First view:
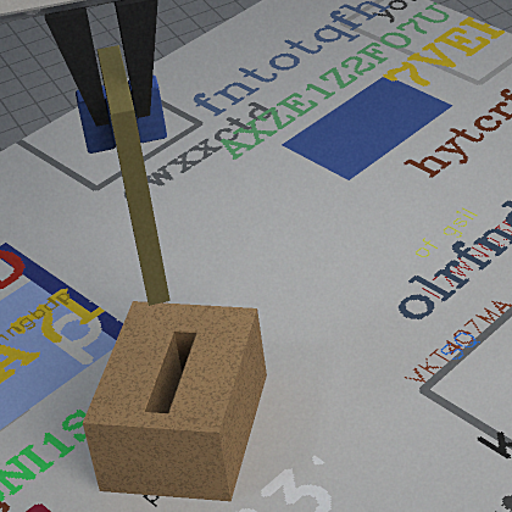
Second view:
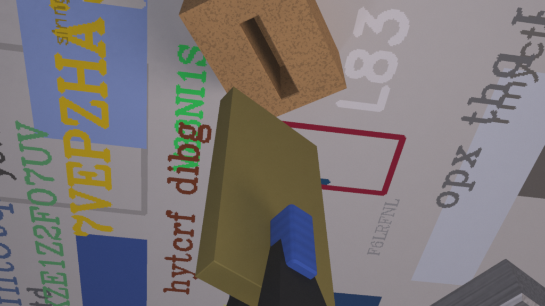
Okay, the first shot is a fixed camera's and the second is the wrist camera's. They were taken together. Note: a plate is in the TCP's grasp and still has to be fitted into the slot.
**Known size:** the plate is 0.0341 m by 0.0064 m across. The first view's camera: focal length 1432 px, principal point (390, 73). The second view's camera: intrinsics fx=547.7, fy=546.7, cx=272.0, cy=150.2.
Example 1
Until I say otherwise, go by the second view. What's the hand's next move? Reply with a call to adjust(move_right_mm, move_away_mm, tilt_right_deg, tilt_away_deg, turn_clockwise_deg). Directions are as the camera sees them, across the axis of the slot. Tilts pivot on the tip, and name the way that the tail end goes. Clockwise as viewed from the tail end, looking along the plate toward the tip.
adjust(0.0, 0.2, 0, 0, 24)
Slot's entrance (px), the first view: (171, 370)
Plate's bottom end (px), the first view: (151, 267)
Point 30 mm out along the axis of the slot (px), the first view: (157, 300)
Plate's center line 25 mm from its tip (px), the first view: (139, 202)
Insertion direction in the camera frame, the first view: [0.05, 0.83, 0.56]
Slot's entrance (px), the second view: (270, 59)
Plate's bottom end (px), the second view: (270, 123)
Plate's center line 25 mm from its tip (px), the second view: (269, 173)
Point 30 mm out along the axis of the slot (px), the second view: (269, 101)
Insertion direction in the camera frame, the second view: [0.00, -0.59, 0.80]
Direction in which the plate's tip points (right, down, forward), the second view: [0.00, -0.59, 0.80]
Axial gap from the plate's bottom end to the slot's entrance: 43.8 mm
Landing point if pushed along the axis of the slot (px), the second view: (270, 59)
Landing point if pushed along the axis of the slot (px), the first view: (171, 370)
